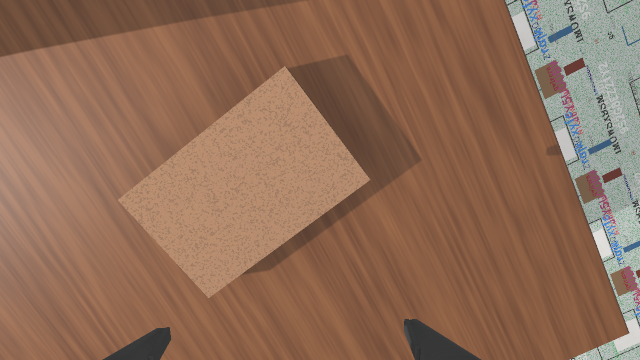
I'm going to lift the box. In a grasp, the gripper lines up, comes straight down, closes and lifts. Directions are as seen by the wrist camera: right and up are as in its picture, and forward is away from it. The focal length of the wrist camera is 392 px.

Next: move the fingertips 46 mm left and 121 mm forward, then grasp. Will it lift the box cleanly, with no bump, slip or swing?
No.

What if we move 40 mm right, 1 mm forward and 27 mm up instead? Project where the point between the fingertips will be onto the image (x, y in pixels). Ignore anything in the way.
[407, 246]

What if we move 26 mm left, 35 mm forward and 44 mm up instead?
[232, 191]

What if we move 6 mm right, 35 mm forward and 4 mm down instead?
[309, 306]

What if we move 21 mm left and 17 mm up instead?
[224, 276]

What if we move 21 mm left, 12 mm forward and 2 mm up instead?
[233, 312]
